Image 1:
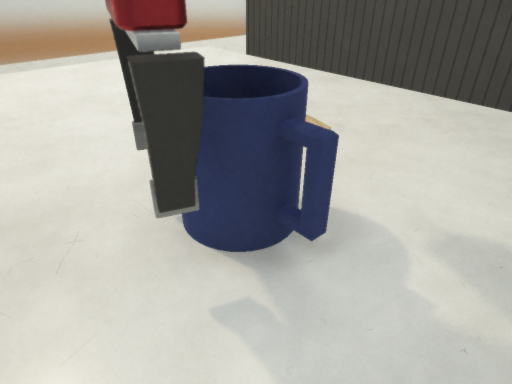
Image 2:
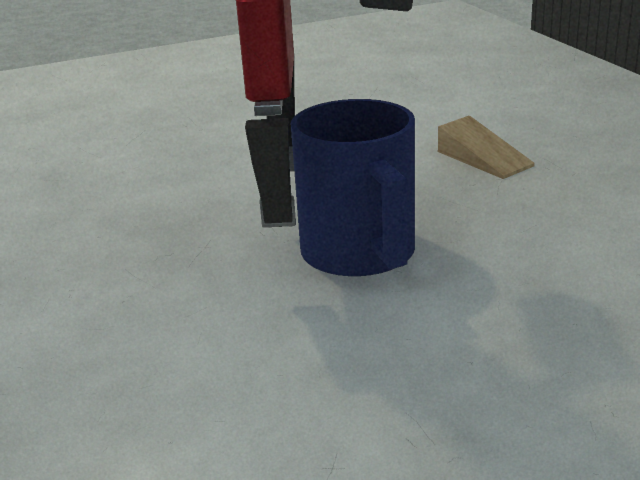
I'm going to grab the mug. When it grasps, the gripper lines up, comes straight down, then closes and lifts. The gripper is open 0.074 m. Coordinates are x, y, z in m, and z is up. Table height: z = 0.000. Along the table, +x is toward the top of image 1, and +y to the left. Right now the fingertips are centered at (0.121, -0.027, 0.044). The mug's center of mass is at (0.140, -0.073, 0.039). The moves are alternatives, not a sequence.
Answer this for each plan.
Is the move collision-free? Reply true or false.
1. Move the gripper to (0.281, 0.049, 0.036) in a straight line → true
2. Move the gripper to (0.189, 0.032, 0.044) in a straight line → true
